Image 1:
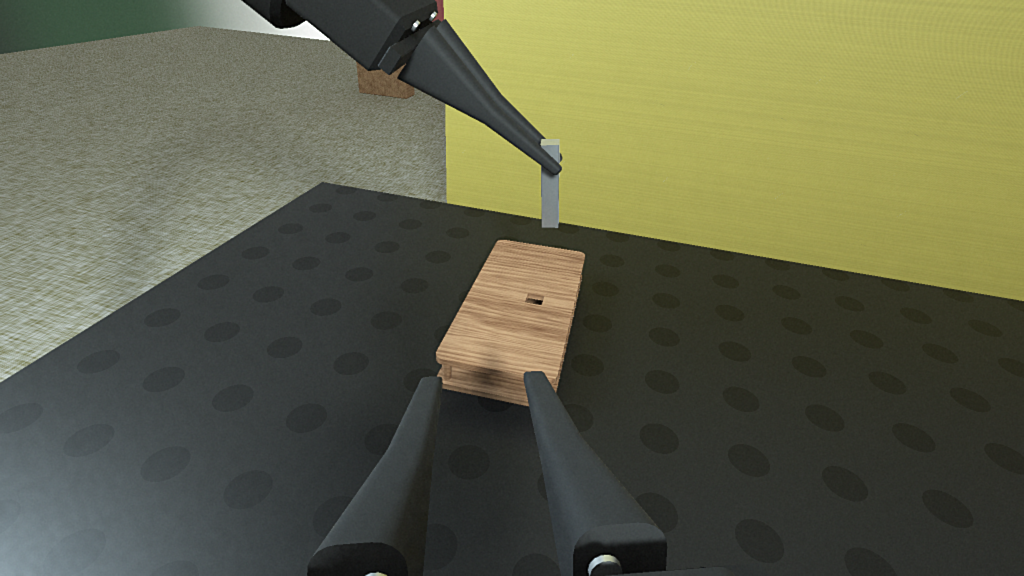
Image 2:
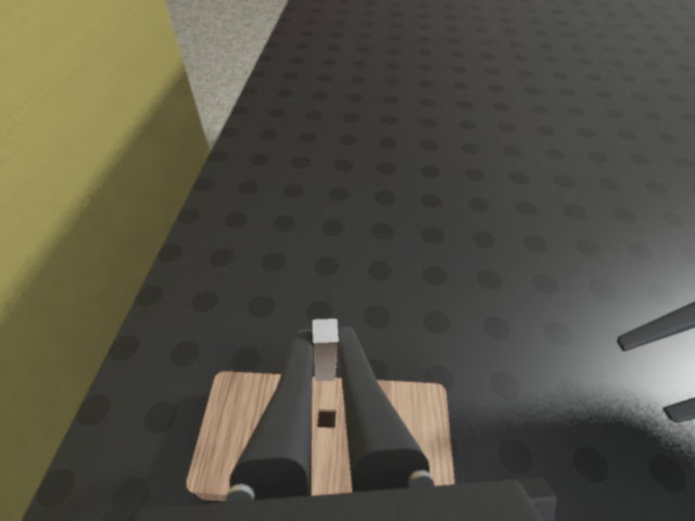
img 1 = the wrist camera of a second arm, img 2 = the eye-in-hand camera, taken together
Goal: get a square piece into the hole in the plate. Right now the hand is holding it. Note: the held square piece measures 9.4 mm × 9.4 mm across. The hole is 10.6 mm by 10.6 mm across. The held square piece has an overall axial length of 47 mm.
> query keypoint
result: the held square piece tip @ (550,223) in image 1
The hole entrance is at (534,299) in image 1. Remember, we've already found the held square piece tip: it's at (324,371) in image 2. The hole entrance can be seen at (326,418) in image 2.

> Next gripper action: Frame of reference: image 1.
Swing the square piece's top 5 degrees right and 2 degrees away from the camera, pivoting on its bottom. Roll it 7 degrees clockwise, as seen from its top. Move the square piece 4.7 mm left and 0.7 mm away from the camera. Then push it straight in.
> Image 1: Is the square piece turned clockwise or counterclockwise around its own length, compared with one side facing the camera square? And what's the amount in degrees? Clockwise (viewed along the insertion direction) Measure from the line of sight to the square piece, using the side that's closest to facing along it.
Unclear from this view: somewhere between 25 degrees clockwise and 3 degrees counterclockwise. I'd look again from closer, or from another side.
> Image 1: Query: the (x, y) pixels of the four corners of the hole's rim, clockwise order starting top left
(528,293), (544,295), (541,305), (524,302)
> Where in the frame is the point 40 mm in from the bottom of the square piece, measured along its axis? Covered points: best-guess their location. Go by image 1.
(550,155)
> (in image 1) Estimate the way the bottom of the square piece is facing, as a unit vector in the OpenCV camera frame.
[0.04, 0.82, 0.57]
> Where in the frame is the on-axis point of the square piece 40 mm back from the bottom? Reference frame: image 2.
(325,338)
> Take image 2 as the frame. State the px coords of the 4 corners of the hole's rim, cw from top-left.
(318,408), (336,409), (335,428), (316,427)
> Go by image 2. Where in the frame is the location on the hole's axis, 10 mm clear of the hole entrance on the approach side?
(326,412)
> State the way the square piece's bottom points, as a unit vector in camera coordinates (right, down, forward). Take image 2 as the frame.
[-0.05, 0.56, 0.83]
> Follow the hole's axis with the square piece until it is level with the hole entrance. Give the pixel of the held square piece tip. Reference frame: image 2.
(327,409)
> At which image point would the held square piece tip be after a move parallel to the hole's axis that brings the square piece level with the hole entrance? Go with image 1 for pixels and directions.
(542,300)
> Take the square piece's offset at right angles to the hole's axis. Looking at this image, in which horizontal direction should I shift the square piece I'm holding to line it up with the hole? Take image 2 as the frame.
To the left.
